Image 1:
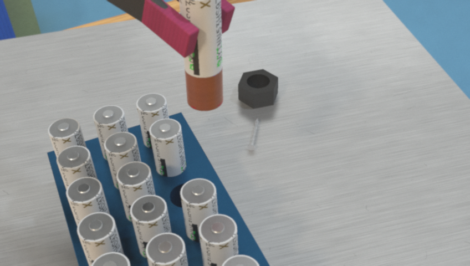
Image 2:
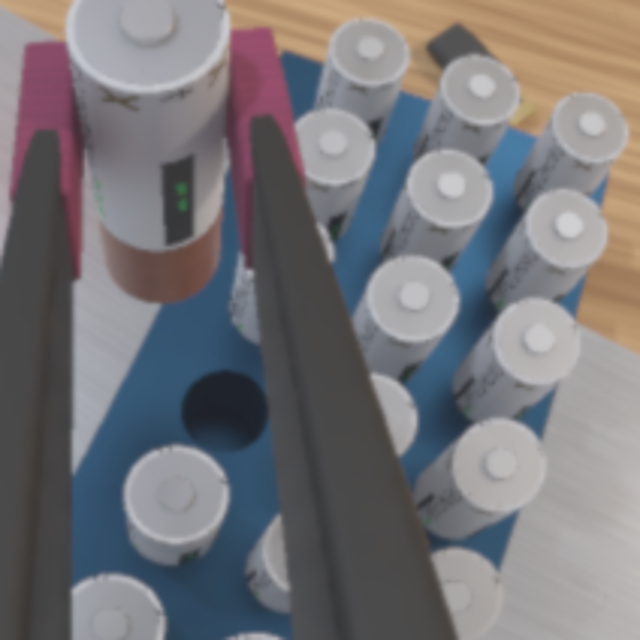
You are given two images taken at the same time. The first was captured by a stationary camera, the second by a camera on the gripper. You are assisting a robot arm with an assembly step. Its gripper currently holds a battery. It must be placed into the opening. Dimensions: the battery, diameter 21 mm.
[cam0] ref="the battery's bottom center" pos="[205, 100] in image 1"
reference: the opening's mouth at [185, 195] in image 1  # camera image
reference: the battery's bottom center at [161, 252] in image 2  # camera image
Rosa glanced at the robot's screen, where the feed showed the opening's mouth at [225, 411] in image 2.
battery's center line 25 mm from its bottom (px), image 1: [203, 64]
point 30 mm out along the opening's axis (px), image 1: [181, 163]
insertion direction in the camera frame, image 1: [0.03, 0.73, 0.68]
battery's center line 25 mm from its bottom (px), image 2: [157, 189]
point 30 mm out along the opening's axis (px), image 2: [234, 375]
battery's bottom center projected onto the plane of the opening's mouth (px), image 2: [158, 375]
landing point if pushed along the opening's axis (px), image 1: [213, 188]

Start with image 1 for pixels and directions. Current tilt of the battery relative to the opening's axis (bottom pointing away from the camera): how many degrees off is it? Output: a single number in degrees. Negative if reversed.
-1

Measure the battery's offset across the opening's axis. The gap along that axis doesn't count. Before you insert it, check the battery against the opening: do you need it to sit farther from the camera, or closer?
Closer

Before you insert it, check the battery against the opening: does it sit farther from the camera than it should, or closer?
Farther

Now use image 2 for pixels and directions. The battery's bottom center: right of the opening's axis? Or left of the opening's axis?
left

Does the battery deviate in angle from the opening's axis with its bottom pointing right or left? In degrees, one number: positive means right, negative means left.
2

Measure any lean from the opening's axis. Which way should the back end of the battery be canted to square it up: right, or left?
It should be canted right.
